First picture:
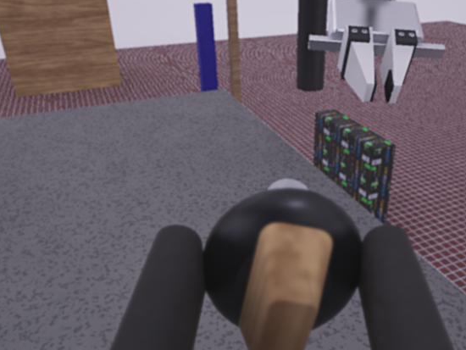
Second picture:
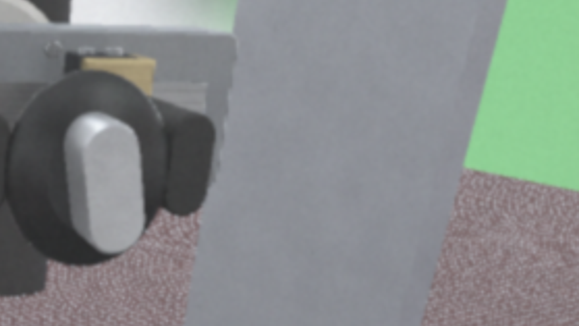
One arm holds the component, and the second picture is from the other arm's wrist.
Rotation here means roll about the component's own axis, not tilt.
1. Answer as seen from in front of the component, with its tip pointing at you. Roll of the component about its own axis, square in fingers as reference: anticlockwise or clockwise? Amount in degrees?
12° anticlockwise

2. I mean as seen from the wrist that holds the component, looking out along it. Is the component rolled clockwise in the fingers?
yes

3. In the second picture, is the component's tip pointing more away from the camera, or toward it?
toward

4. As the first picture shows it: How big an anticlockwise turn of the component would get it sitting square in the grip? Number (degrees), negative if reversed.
12

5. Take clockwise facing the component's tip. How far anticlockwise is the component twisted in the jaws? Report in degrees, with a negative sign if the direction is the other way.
12
